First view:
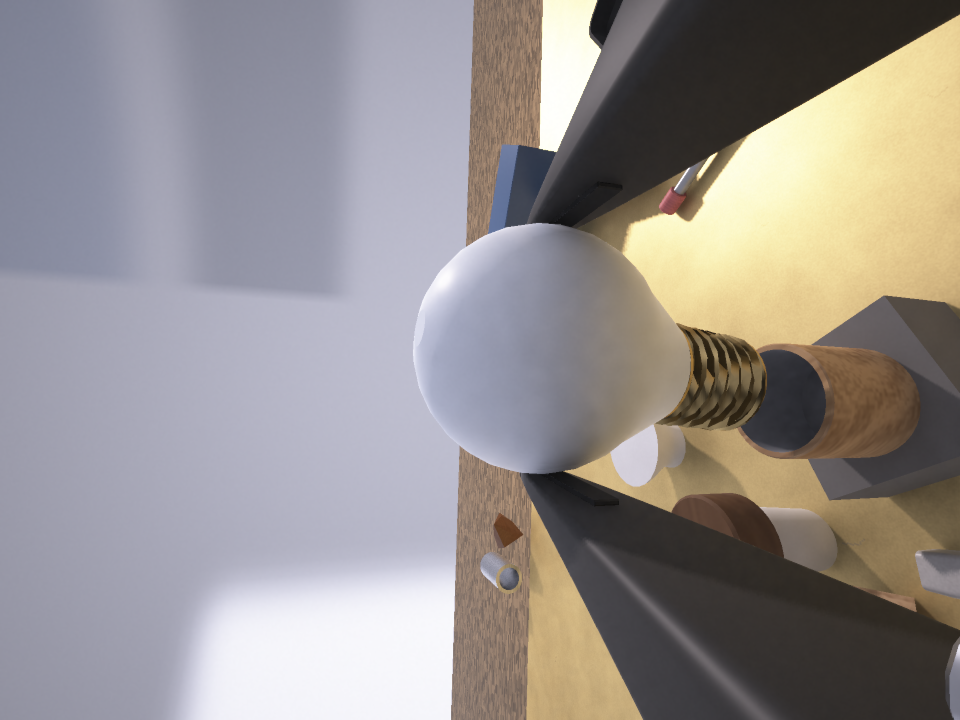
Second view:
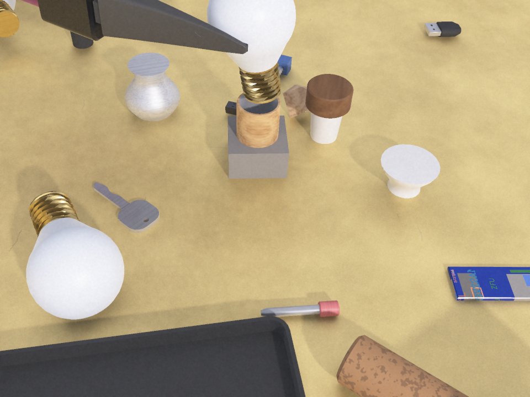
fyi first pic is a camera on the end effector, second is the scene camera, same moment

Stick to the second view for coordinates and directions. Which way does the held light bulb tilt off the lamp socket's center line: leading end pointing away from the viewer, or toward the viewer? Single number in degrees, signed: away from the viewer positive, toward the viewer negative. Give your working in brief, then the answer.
If it were straight, the held light bulb would be seen about 54° from end-on
It's seen about 52° from end-on
Its back end leans 54 - 52 = 2° toward the viewer, so its leading end points away from the viewer
Answer: 2
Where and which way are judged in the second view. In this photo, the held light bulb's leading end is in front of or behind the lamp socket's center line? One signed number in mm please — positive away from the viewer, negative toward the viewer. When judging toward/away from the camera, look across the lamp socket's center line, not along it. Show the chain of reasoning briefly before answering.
The second view: leading end at (262, 92), lamp socket at (258, 101)
The first view: leading end at (723, 384), lamp socket at (774, 400)
Let g be the gap along the axis, d the offset away from the second view's camera, and s the offset to the right in the second view
s ≈ 2.3 mm
In the second view it looks 6.3 mm out along the axis: 0.8 g + 0.6 d = 6.3
In the first view it looks -4.0 mm across the axis (down is positive): 0.91 d + 0.42 s = -4.0
Solving: g = 12.0 mm, d = -5.5 mm
Answer: -5.5
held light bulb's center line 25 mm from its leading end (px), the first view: (650, 370)
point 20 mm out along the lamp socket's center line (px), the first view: (712, 398)
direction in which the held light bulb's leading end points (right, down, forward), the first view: [0.92, 0.15, 0.37]
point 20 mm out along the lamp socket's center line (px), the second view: (259, 77)
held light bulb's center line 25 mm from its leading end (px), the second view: (258, 61)
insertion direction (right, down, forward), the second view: [-0.04, 0.69, 0.72]
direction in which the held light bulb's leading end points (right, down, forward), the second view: [0.11, 0.66, 0.74]
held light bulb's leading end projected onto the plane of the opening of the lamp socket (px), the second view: (261, 106)
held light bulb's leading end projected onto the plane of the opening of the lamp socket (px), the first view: (759, 385)
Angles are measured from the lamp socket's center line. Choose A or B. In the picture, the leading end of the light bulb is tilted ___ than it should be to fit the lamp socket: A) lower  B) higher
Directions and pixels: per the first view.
A
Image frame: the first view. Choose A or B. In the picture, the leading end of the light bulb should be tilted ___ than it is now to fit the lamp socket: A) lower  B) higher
B
